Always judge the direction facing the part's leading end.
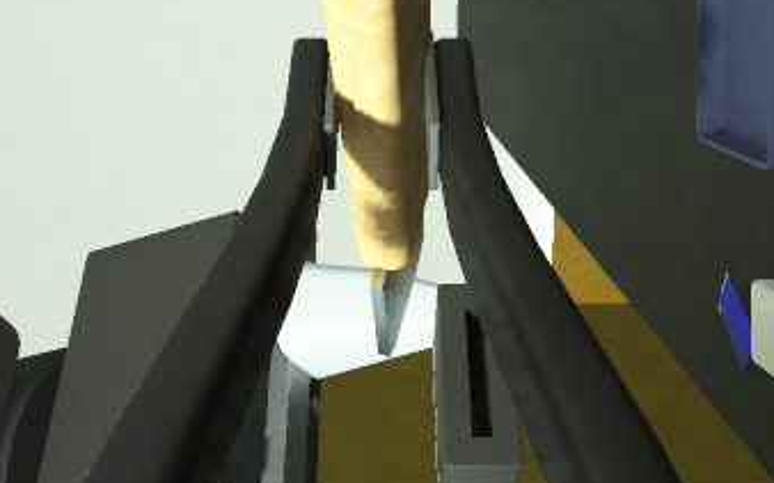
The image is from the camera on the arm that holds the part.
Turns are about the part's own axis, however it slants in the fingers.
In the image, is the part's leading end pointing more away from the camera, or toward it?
Away
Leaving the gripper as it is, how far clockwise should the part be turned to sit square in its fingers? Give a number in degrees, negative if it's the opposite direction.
16
